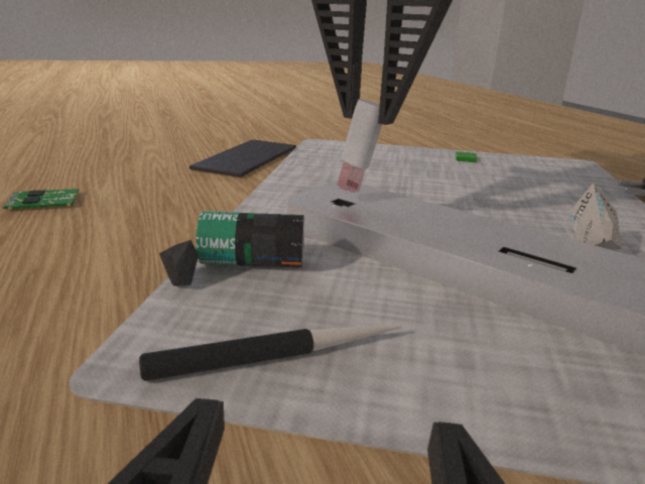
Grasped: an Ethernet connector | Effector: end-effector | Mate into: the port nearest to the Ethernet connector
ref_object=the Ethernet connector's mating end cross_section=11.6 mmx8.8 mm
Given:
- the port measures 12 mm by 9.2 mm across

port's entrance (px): (343, 202)
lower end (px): (347, 188)
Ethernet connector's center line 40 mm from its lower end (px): (367, 120)
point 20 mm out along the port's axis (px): (344, 168)
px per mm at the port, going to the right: 1.7
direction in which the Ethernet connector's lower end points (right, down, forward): [-0.25, 0.89, 0.39]
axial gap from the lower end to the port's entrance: 7.6 mm
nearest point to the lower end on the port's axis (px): (343, 190)
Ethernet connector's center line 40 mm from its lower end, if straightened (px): (351, 118)
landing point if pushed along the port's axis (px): (347, 201)

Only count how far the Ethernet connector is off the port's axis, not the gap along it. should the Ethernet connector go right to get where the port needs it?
no

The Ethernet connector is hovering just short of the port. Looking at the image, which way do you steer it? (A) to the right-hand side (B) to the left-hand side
B

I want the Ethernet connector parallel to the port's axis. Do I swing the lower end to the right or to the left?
right

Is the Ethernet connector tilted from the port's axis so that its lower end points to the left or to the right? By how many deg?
left, 12 deg
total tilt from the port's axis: 12 deg
